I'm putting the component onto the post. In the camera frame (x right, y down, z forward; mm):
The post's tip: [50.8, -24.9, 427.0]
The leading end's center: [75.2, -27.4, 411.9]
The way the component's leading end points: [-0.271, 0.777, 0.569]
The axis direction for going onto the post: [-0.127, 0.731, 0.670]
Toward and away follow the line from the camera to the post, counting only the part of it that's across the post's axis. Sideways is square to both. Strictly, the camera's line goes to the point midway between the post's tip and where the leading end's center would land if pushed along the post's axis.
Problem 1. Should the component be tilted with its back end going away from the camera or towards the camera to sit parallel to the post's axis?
Towards
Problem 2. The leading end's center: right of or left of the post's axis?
Right
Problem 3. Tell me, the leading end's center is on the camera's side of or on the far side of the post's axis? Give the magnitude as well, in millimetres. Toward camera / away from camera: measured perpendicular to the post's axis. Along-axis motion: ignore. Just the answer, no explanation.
Camera's side, 2.6 mm
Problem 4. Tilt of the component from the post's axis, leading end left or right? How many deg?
Left, 6 deg
